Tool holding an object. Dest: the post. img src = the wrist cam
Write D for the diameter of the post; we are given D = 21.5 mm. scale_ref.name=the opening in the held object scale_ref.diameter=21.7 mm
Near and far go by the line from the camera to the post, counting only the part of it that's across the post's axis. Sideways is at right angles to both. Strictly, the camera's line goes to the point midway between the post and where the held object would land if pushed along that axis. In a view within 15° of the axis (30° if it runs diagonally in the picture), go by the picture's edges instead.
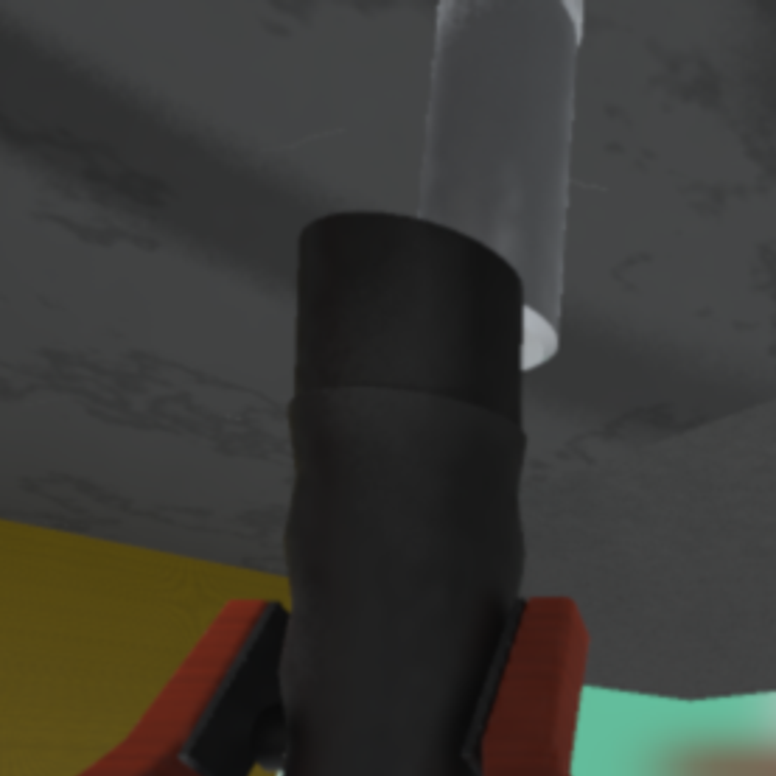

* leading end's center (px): [417, 269]
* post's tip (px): [484, 342]
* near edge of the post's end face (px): [489, 312]
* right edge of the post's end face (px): [543, 356]
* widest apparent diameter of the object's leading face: 231 px
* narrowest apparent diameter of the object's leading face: 94 px
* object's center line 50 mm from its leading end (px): [410, 648]
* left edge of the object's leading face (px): [299, 244]
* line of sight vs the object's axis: 63°
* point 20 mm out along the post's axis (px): [474, 461]
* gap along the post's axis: 2.3 mm
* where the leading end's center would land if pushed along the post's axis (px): [419, 254]
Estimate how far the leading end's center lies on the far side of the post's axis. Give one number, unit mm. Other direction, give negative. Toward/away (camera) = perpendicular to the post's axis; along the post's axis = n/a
-18.3
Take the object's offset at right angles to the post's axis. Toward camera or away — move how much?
18.3 mm away from the camera.
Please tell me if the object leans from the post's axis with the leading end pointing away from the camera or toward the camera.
toward
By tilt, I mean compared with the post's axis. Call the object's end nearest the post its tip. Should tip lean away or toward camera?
away
